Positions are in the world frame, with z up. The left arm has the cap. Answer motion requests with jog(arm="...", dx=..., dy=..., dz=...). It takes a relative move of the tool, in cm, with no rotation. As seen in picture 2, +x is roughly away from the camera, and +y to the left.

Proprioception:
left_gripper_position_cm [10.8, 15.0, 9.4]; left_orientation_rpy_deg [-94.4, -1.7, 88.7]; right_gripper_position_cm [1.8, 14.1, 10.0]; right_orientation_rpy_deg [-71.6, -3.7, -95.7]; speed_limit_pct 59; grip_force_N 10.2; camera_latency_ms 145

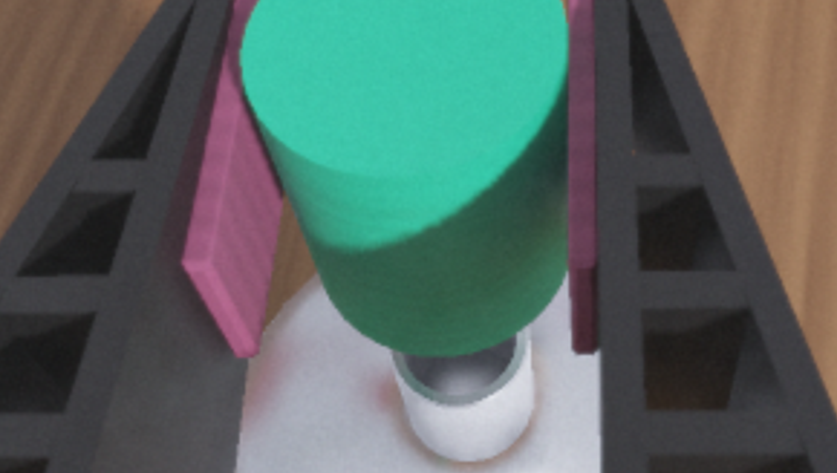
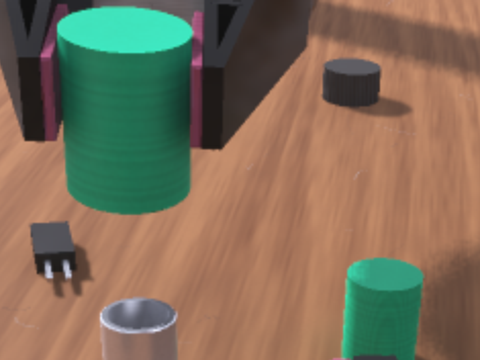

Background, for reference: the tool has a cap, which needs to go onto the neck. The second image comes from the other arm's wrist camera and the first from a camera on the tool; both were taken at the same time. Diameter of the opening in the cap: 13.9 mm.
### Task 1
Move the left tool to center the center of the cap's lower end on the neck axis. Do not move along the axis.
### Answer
jog(arm="left", dx=0.0, dy=0.0, dz=0.0)
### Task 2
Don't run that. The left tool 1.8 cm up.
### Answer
jog(arm="left", dx=0.0, dy=0.0, dz=1.8)
